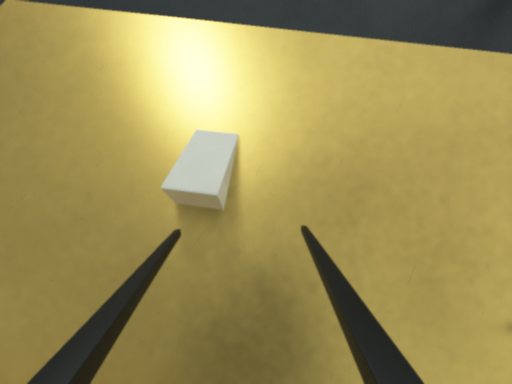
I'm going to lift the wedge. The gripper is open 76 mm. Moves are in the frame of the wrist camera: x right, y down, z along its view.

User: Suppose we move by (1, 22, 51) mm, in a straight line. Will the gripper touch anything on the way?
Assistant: No

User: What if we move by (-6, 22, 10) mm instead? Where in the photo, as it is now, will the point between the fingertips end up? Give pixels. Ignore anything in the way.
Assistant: (233, 260)

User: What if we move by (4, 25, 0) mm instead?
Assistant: (247, 269)

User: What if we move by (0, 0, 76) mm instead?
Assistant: (246, 217)

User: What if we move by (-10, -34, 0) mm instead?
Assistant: (224, 175)

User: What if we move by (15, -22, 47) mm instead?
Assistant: (262, 194)

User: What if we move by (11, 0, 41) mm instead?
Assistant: (257, 221)

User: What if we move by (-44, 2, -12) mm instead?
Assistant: (164, 236)
